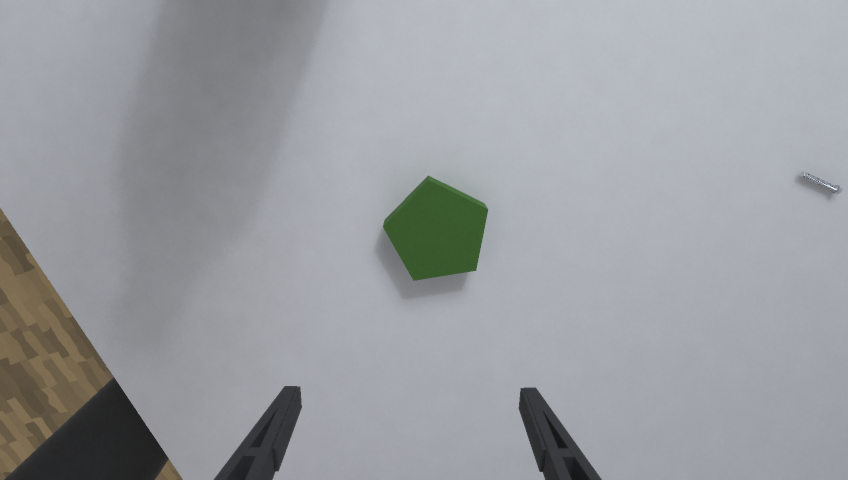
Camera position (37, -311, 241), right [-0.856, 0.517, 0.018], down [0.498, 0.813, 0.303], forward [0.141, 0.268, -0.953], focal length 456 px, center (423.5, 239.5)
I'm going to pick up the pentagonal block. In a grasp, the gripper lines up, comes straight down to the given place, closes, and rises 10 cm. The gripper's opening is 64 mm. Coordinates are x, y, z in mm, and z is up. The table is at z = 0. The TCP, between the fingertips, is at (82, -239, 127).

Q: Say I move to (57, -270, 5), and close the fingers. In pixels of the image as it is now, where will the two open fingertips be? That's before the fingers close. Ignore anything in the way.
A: (362, 185) and (484, 187)

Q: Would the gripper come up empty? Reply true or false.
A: true

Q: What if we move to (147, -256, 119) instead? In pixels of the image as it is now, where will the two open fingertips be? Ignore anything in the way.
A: (112, 433) and (313, 434)

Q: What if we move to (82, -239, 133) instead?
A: (296, 410) and (524, 411)

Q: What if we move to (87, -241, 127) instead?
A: (285, 399) and (503, 400)

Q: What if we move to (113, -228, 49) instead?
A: (302, 338) and (437, 339)
